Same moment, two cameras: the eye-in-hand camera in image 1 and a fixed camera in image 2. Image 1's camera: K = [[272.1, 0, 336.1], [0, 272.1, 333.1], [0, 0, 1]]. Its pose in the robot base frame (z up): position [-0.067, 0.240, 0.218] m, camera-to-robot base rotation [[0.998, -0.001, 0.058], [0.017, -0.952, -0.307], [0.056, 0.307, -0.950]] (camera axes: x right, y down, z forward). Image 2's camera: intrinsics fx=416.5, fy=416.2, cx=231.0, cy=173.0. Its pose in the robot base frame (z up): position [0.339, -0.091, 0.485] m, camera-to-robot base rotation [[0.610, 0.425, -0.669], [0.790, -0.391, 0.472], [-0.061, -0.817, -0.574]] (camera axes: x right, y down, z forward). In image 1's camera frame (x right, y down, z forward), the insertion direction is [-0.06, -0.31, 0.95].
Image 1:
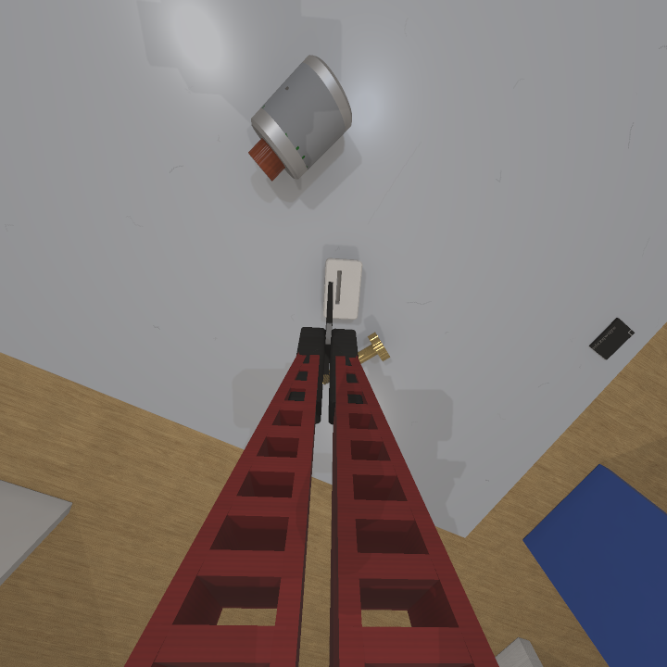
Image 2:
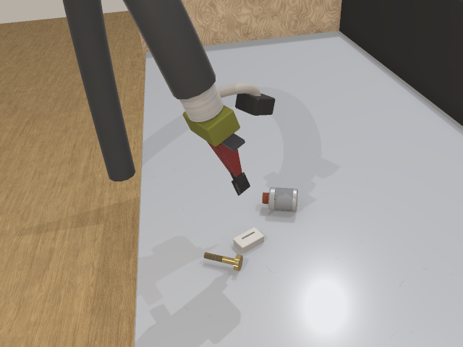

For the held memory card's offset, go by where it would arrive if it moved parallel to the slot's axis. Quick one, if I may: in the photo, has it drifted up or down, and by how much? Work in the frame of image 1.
Up, 4.0 mm

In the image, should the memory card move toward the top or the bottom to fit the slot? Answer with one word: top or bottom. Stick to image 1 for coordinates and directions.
bottom

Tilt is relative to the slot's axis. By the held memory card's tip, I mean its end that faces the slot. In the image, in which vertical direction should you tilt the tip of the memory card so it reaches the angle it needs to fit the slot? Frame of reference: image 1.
Down
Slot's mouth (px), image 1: (338, 287)
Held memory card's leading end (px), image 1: (329, 306)
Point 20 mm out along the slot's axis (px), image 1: (340, 292)
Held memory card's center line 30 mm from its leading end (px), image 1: (327, 347)
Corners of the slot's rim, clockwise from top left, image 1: (337, 270), (341, 270), (339, 304), (335, 304)
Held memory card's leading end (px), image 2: (244, 190)
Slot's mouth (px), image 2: (248, 235)
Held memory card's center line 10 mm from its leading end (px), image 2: (242, 186)
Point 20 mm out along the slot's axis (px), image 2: (247, 226)
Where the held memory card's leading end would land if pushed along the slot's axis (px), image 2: (246, 231)
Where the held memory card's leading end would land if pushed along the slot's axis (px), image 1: (325, 282)
